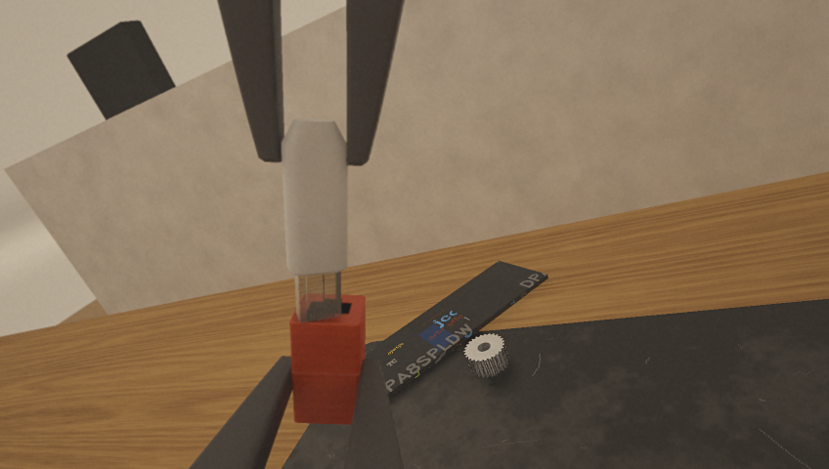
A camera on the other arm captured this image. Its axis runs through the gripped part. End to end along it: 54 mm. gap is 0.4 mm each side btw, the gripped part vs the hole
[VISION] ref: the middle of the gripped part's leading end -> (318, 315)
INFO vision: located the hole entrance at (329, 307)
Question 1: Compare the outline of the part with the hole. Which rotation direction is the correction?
Clockwise

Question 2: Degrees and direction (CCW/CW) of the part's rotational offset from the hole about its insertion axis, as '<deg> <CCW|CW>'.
22.4 CCW

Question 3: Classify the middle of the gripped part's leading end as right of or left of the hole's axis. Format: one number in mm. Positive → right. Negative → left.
-3.2

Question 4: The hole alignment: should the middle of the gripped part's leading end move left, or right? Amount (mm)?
Right, 3.2 mm

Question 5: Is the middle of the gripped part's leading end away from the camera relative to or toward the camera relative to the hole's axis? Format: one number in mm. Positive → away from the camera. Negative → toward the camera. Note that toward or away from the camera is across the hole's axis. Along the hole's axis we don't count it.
-4.7

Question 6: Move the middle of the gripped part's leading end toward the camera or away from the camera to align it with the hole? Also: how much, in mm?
Away, 4.7 mm

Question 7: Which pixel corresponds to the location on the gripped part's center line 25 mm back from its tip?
(316, 232)

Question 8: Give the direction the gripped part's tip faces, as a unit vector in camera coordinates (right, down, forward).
[-0.04, 0.95, 0.31]

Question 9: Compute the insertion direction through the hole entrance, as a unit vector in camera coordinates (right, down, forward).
[-0.04, 0.95, 0.31]

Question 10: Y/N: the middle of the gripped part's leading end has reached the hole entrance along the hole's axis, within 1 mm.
Yes

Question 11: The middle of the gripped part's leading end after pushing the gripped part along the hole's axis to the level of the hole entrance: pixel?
(318, 315)
